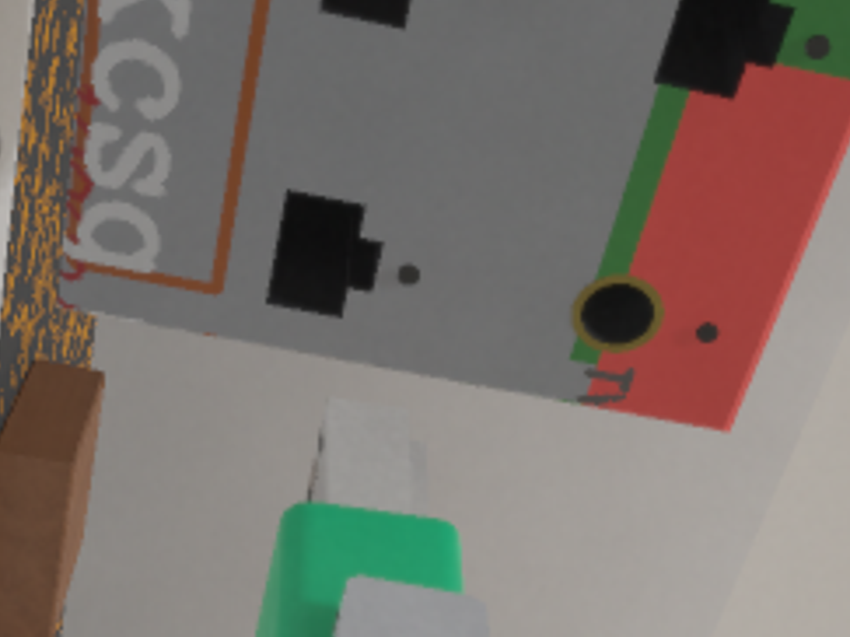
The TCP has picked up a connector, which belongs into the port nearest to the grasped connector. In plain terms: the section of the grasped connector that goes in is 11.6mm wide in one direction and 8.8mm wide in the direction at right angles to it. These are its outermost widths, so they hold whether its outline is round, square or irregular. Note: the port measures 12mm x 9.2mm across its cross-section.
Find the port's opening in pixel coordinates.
(314, 255)
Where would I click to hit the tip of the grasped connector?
(355, 453)
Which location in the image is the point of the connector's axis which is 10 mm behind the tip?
(355, 538)
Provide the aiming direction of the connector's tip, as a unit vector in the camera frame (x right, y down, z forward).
[-0.03, -0.73, 0.68]
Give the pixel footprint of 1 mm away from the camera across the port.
9.7
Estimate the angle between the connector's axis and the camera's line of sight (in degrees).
42
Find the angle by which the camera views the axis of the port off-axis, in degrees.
33
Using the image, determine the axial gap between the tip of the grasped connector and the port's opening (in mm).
20
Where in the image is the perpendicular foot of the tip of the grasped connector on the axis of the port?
(299, 392)
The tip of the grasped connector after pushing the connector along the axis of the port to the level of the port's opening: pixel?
(365, 314)
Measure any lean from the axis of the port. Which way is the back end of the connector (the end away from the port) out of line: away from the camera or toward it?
Away from the camera
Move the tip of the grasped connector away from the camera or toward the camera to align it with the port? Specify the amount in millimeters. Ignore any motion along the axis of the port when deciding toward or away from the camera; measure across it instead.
6 mm toward
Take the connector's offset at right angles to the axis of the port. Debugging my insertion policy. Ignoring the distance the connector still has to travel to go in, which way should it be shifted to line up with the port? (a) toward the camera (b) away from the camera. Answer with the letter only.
a
